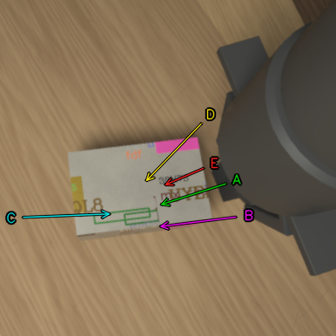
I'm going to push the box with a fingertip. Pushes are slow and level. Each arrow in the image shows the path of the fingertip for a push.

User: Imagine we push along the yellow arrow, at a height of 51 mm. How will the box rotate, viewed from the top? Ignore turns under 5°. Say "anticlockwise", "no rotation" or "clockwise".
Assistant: clockwise
